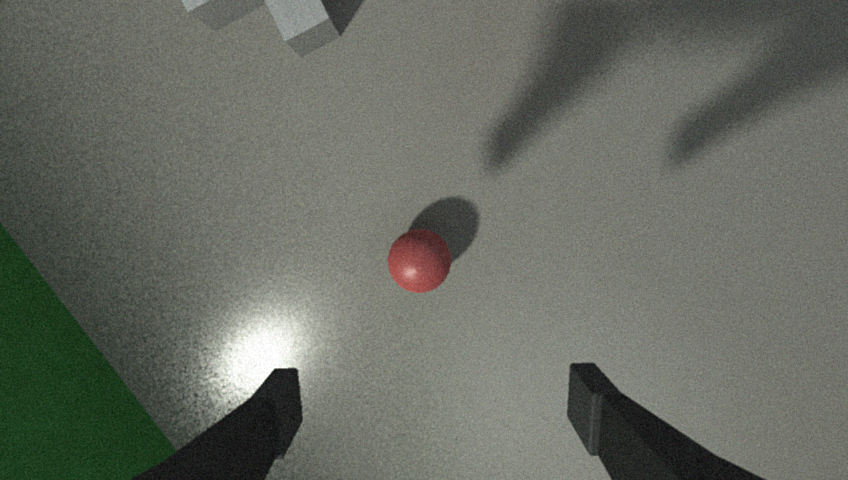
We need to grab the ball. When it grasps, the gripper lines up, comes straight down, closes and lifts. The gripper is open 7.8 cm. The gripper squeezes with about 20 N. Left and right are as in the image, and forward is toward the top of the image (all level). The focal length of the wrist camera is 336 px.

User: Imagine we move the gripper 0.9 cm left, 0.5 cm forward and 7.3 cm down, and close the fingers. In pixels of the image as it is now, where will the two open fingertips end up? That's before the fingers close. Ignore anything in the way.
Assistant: [336, 295] and [491, 292]

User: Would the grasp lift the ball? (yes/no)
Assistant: no
